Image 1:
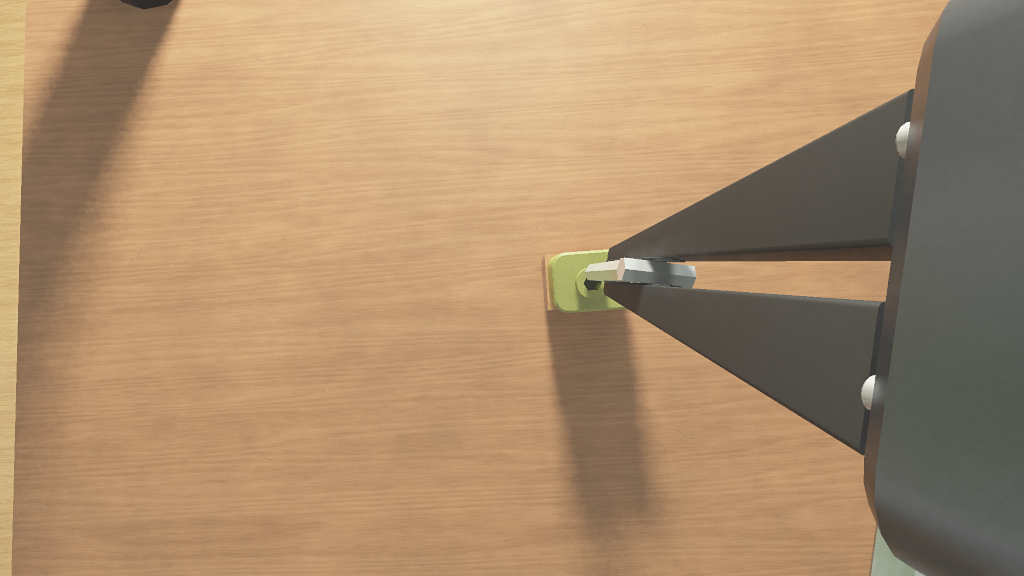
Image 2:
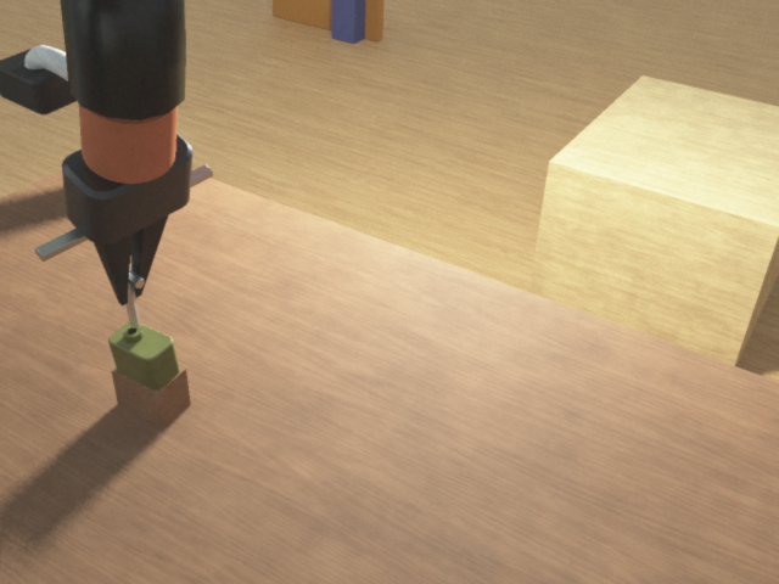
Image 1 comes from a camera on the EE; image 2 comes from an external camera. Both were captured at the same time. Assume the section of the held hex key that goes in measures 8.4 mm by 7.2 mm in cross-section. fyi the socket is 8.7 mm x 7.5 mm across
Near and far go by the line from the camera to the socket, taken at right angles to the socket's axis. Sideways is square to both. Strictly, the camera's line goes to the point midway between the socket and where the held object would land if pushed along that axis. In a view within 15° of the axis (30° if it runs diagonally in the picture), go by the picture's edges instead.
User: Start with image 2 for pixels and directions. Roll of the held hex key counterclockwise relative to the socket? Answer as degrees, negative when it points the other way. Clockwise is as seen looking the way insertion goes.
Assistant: -11
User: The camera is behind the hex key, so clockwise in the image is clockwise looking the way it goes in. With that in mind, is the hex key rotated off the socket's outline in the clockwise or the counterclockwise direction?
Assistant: It's rotated off in the clockwise direction.
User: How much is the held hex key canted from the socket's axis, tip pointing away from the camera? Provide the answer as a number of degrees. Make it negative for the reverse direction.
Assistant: 3
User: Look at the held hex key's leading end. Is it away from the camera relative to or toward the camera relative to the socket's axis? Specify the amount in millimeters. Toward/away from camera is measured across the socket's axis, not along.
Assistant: away, 2.8 mm
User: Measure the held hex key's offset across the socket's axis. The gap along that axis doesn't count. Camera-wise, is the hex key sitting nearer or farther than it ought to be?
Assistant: farther
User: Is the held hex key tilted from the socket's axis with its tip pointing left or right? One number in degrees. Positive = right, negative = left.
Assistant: -3
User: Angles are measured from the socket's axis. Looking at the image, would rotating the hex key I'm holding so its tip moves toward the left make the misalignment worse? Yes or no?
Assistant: Yes
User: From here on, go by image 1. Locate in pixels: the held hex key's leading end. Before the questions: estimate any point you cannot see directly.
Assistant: (592, 272)
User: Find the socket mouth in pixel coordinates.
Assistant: (592, 283)
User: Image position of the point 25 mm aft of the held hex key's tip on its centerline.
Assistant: (608, 271)
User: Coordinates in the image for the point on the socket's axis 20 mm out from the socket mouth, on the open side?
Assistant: (601, 284)
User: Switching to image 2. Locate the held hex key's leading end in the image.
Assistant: (135, 325)
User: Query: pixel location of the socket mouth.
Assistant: (131, 330)
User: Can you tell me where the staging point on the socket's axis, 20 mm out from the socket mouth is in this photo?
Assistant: (126, 311)
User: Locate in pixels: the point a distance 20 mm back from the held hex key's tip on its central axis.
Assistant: (131, 306)
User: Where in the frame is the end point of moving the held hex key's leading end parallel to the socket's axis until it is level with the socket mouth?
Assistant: (136, 327)
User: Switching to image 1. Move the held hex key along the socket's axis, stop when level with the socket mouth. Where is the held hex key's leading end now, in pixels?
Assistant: (592, 272)
